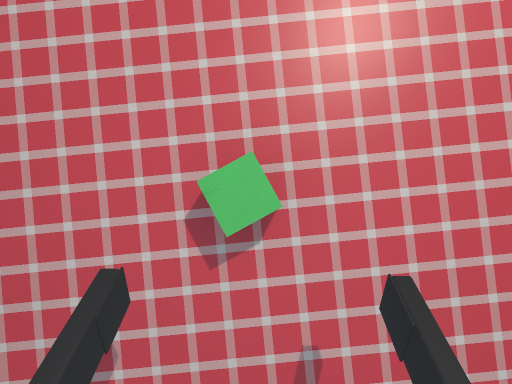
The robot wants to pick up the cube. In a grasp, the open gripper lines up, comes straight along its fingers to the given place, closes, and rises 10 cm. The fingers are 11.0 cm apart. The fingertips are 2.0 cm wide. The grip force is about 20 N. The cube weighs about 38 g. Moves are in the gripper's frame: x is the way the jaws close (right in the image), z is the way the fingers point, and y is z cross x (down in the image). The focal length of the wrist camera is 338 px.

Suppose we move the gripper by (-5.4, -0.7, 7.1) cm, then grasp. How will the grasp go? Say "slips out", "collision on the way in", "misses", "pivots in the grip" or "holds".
collision on the way in

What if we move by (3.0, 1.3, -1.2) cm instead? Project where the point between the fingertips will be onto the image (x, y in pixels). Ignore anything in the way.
(326, 334)

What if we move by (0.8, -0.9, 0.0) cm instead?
(275, 273)

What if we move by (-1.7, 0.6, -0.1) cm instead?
(215, 297)

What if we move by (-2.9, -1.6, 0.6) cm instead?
(187, 247)

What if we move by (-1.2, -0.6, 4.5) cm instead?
(233, 219)

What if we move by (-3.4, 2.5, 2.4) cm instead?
(190, 288)

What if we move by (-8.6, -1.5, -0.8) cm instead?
(33, 268)

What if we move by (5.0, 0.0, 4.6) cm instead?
(347, 229)
